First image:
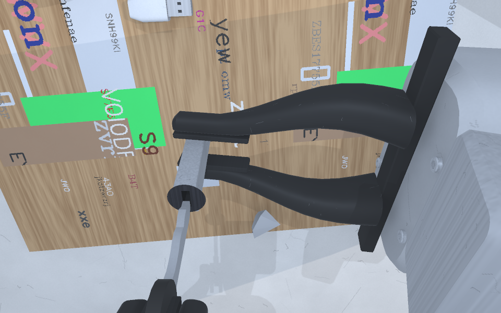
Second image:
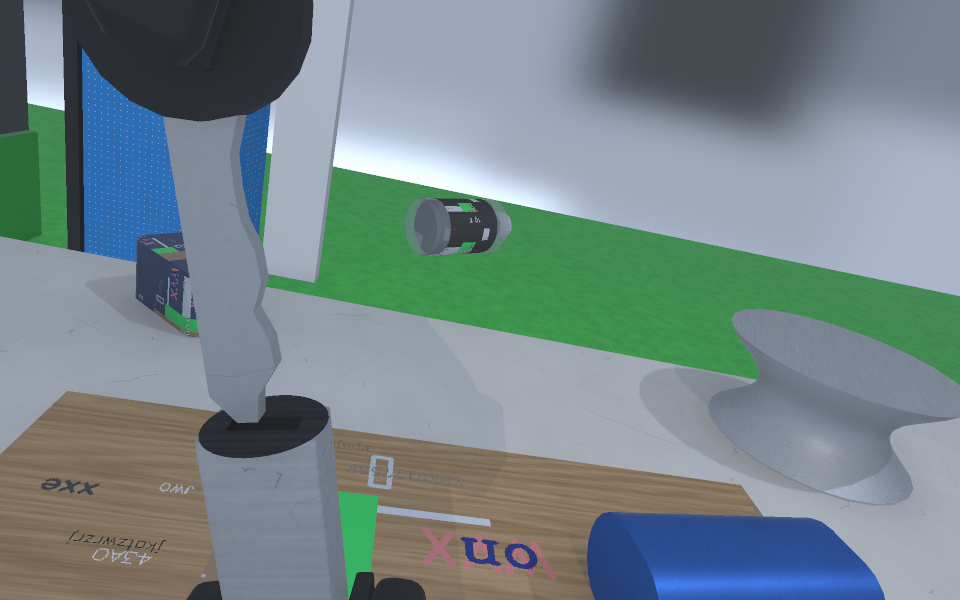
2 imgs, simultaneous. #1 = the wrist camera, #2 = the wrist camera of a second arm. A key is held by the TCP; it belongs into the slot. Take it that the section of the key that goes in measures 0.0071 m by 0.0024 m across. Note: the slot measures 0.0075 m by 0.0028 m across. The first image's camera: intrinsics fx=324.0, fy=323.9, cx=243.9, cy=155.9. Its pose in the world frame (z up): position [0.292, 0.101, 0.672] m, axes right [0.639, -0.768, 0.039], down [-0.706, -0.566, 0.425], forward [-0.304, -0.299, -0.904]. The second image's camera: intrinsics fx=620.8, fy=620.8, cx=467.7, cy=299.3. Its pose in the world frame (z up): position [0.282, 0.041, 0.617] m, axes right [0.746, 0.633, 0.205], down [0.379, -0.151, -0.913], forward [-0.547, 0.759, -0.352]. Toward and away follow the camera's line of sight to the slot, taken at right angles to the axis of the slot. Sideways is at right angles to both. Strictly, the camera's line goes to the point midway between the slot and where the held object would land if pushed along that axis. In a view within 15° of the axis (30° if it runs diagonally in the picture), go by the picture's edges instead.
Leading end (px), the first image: (186,203)

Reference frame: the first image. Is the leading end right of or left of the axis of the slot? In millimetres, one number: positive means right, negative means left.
0
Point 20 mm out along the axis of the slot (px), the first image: (176,248)

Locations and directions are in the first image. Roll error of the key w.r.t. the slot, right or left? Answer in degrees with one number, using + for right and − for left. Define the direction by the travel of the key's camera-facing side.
0
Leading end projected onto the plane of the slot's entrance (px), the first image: (186,201)
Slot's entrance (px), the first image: (186,198)

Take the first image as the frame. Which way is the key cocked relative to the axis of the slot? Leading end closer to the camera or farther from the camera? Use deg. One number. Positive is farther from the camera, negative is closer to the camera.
0
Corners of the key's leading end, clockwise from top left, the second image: (245,411), (265,411), (258,422), (237,422)
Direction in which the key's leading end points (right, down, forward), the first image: [0.01, -0.62, 0.79]
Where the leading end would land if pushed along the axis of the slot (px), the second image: (252,423)

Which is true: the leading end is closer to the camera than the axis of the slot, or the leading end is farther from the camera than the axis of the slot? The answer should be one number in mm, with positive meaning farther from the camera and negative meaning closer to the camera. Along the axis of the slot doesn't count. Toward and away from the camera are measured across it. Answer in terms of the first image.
1

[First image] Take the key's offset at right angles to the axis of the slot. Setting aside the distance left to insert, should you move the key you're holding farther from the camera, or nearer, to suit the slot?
Nearer
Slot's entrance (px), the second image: (265,423)
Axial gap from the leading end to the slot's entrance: 1 mm
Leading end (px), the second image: (251,417)
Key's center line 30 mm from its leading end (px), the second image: (209,119)
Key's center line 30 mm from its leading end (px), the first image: (169,285)
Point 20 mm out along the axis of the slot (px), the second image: (240,237)

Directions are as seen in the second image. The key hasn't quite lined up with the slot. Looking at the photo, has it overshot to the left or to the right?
It has overshot to the left.
